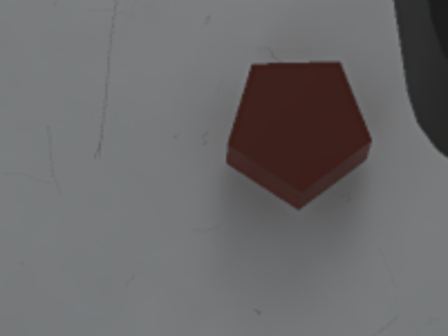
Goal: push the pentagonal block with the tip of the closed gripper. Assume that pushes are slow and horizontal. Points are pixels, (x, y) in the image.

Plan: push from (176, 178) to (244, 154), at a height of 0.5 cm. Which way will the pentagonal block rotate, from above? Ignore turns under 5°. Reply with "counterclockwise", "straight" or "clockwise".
straight
